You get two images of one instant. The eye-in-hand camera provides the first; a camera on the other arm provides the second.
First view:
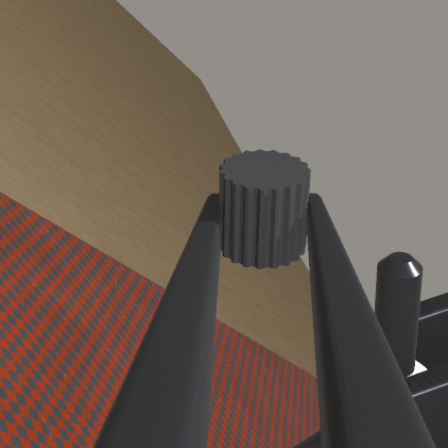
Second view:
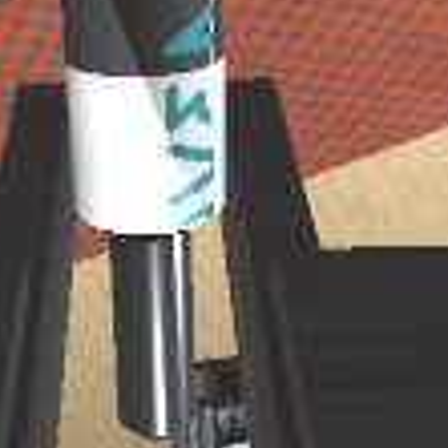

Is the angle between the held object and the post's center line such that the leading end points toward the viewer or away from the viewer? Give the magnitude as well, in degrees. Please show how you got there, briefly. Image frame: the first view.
If it were straight, the held object would be seen about 61° from end-on
It's seen about 59° from end-on
Its tail end leans 61 - 59 = 2° toward the viewer, so its leading end points away from the viewer
Answer: Away, 2°

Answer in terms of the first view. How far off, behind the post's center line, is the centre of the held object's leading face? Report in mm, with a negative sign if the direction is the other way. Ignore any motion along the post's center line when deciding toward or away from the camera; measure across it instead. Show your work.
The first view: leading end at (261, 245), post at (400, 257)
The second view: leading end at (217, 382), post at (157, 429)
Let g be the gap along the axis, d the offset away from the first view's camera, and s the offset to the right in the first view
s ≈ -23.7 mm
In the first view it looks 0.2 mm out along the axis: 0.87 g + 0.49 d + 0.04 s = 0.2
In the second view it looks 8.5 mm across the axis (right is positive): -0.91 d + 0.41 s = 8.5
Solving: g = 12.6 mm, d = -20.0 mm
Answer: -20.0
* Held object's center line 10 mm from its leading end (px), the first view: (264, 190)
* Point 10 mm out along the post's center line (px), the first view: (404, 208)
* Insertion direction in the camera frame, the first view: [0.00, 0.89, 0.45]
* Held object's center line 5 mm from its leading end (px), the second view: (219, 414)
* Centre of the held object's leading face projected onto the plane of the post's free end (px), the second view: (216, 301)
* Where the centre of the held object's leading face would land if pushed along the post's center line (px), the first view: (262, 310)

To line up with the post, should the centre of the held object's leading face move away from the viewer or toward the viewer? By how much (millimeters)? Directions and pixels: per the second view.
Toward, 30.0 mm

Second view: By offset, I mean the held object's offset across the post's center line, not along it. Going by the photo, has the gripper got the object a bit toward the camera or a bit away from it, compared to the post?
A bit away from the camera, 30.0 mm.
